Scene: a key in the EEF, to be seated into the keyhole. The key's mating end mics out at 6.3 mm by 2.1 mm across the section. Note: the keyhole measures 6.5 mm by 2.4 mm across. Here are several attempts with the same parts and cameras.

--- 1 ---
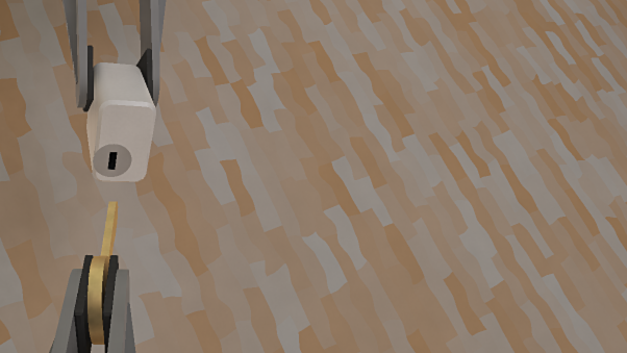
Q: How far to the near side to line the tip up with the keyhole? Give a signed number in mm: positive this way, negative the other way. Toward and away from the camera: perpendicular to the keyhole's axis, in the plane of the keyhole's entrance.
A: +7.7

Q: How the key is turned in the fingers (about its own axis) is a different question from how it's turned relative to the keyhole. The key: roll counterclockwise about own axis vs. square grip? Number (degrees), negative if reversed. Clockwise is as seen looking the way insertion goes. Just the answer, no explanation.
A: +3.1
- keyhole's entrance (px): [112, 160]
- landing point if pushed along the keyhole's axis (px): [110, 181]

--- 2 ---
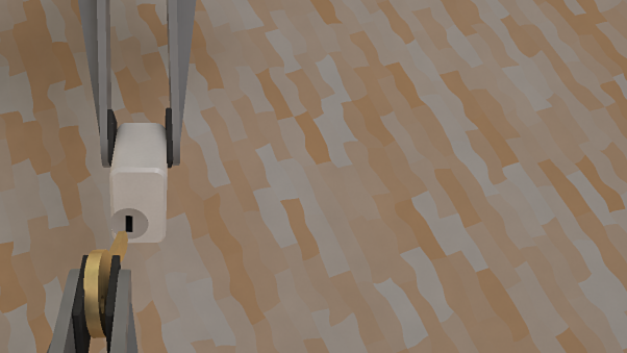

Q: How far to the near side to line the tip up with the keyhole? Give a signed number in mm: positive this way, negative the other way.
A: +0.9

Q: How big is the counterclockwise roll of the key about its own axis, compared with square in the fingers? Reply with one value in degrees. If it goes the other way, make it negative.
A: +5.8
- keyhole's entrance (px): [129, 223]
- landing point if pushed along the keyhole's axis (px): [125, 225]

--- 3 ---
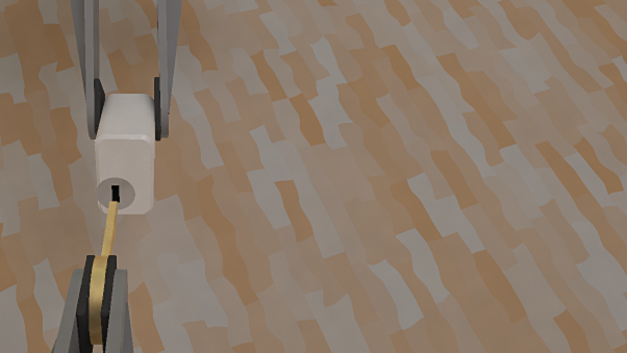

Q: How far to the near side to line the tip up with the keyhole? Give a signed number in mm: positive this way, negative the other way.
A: 0.0

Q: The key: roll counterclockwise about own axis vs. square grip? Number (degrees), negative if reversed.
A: 0.0
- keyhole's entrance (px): [115, 193]
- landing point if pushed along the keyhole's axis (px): [115, 193]

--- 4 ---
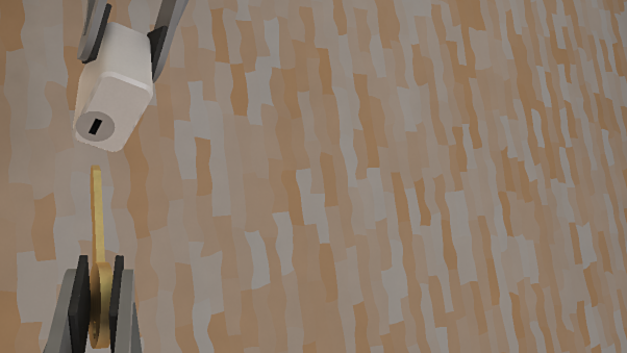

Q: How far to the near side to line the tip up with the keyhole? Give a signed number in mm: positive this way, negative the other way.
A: -3.1

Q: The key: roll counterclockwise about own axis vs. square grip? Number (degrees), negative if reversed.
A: -14.7
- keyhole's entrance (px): [95, 126]
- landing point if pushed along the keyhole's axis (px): [98, 119]

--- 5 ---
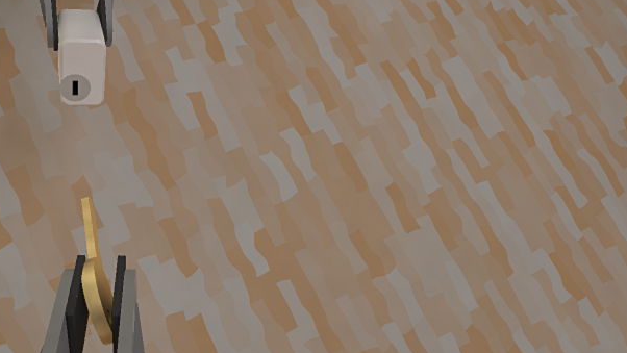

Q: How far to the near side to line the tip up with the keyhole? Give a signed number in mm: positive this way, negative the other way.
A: +1.7

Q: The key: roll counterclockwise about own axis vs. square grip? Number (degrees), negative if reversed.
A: +14.5
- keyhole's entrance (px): [75, 88]
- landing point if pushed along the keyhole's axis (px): [75, 91]

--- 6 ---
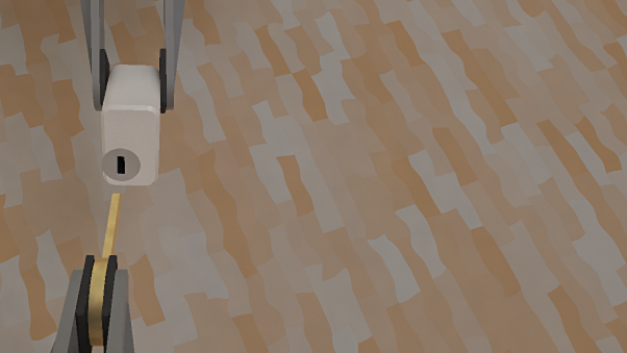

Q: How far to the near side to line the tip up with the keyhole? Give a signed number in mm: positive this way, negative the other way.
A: +3.6

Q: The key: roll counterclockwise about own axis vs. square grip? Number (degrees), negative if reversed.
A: +0.1
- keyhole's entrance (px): [121, 165]
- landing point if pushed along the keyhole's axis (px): [120, 174]

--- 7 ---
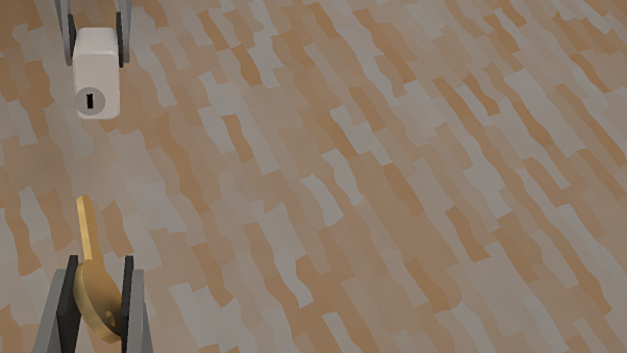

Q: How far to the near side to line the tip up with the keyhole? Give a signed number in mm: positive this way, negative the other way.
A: +3.6

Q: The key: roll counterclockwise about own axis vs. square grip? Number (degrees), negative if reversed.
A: +30.7
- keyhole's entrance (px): [90, 101]
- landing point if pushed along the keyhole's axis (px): [90, 109]
